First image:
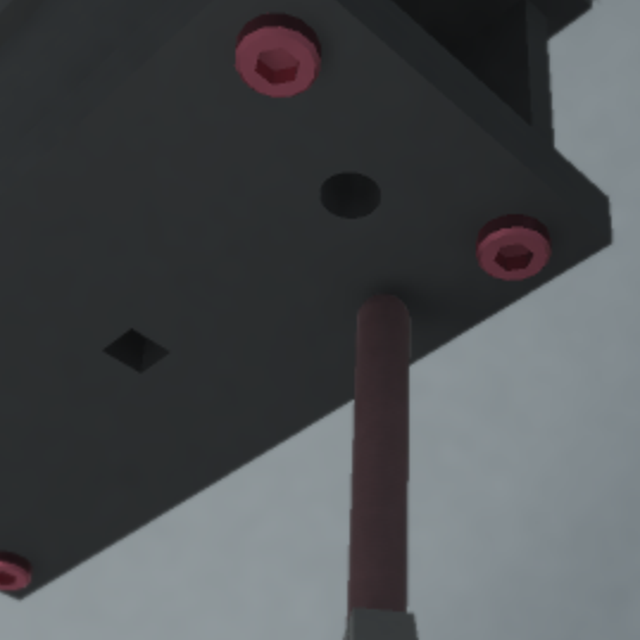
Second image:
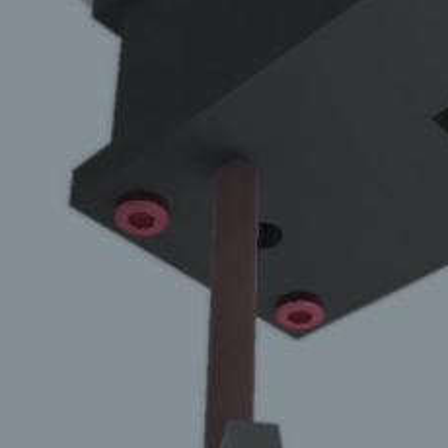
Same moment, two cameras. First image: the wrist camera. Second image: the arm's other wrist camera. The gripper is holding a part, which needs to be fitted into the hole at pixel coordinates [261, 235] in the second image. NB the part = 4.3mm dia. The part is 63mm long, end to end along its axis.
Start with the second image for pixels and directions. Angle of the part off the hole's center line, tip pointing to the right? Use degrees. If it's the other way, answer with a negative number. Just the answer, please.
0
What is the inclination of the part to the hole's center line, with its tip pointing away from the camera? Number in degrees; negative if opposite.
1
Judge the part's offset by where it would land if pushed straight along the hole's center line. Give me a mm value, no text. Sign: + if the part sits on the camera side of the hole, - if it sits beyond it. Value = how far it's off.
11
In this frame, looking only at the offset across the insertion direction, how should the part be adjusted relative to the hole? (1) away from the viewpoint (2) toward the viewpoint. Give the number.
1
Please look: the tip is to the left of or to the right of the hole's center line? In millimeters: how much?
left, 3 mm
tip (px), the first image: [383, 300]
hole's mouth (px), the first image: [350, 195]
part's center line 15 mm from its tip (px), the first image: [380, 450]
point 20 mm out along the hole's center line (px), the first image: [342, 408]
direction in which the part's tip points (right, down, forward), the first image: [0.02, -0.87, 0.50]
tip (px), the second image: [237, 166]
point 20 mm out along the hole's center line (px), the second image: [259, 396]
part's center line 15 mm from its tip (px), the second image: [233, 289]
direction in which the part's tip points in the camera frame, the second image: [0.02, -0.87, 0.50]
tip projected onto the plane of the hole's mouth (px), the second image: [237, 165]
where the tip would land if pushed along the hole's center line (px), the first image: [383, 299]
